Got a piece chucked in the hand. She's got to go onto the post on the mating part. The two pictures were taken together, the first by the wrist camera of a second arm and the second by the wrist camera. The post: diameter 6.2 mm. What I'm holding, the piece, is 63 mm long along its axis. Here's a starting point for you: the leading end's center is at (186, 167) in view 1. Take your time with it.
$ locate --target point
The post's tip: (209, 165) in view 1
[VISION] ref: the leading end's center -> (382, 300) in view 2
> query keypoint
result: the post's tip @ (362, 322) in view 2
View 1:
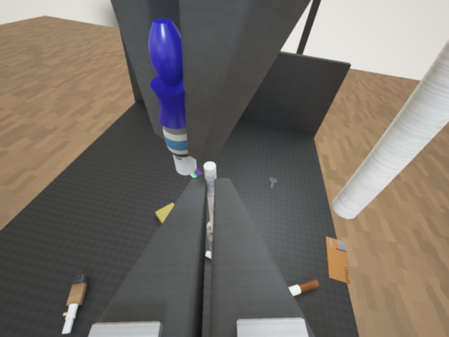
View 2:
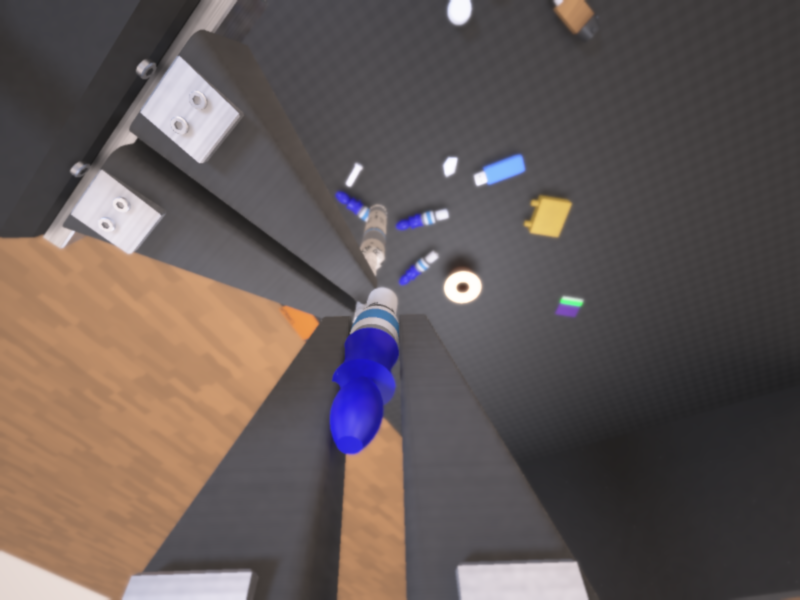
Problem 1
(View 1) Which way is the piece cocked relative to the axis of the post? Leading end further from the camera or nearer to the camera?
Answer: further
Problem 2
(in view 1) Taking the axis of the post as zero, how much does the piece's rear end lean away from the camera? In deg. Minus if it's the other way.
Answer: -4
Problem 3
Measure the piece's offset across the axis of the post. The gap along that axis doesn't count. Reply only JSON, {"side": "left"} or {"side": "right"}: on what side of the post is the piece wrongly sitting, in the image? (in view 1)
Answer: {"side": "left"}
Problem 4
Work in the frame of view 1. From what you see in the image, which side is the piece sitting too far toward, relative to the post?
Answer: The left
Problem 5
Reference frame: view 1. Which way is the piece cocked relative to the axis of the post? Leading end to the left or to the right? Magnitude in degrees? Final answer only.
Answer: left, 2°
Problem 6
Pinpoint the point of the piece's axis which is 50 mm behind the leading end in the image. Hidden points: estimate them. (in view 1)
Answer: (170, 68)
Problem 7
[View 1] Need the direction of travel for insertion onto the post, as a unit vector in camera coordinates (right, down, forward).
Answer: [0.01, 0.69, 0.72]
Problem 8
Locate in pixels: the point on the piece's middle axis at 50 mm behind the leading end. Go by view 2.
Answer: (360, 398)
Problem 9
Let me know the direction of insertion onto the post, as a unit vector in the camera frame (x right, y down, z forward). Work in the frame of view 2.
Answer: [-0.02, -0.46, 0.89]
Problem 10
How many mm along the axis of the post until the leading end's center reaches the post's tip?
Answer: 0.5 mm
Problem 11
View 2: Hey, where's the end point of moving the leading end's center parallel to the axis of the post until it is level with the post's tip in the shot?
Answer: (382, 299)
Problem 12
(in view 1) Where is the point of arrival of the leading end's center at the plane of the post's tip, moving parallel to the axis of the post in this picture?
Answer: (186, 168)
